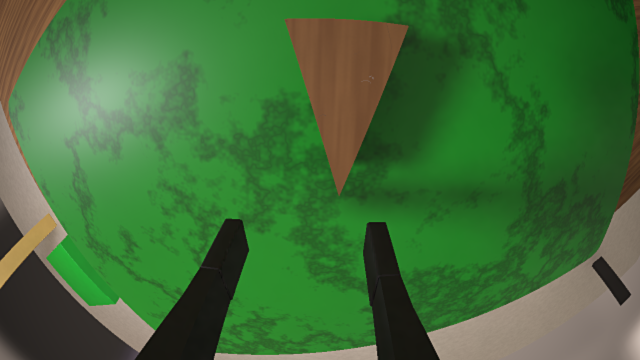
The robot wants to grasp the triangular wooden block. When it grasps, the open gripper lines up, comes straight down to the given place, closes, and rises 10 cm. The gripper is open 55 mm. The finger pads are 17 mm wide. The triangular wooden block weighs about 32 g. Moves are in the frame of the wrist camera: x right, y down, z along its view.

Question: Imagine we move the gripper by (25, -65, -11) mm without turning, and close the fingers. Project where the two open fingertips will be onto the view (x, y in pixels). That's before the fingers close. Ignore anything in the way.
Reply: (296, 88) and (421, 92)

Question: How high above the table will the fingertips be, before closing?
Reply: 19 mm

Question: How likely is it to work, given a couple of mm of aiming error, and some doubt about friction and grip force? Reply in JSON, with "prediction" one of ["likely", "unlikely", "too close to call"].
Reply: {"prediction": "likely"}

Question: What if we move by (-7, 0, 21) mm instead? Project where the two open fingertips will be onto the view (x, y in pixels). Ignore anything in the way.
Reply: (244, 227) and (344, 230)

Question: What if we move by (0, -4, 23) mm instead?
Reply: (257, 220) and (357, 222)

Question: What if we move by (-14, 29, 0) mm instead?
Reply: (223, 289) and (332, 297)

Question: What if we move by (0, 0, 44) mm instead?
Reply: (265, 220) and (352, 222)
